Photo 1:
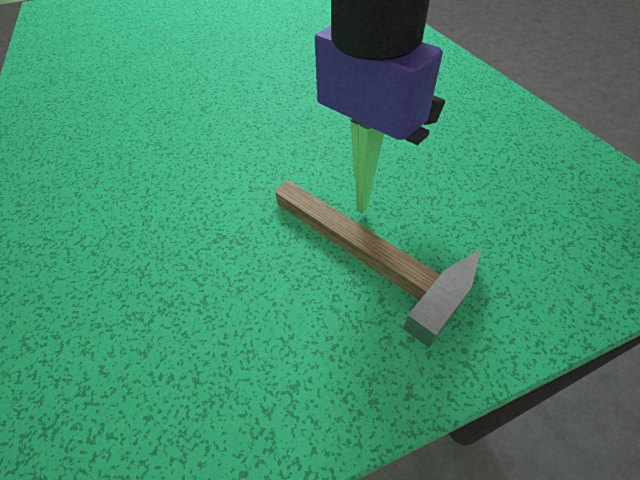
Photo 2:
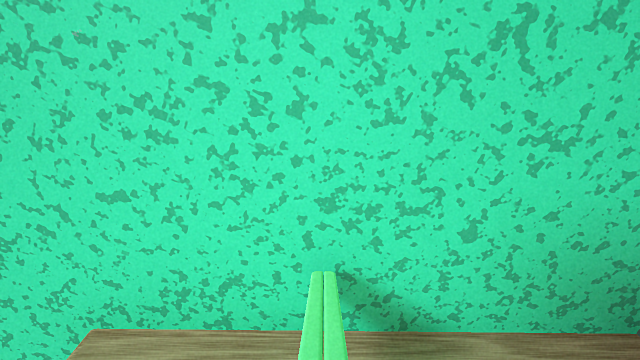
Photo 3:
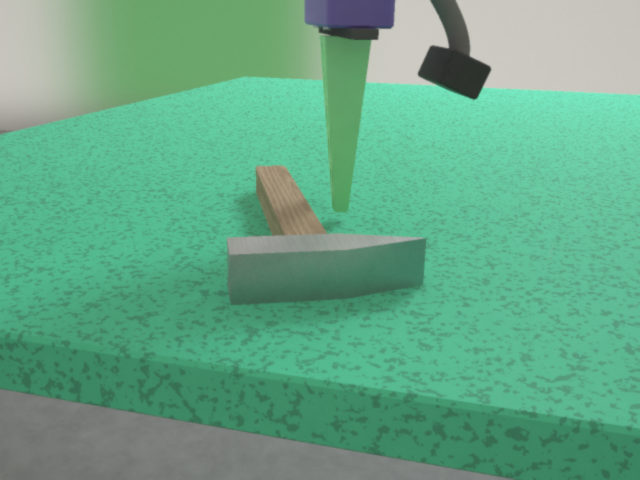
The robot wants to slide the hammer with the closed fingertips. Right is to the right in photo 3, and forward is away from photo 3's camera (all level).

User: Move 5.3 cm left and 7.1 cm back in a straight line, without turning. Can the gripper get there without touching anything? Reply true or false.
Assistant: false
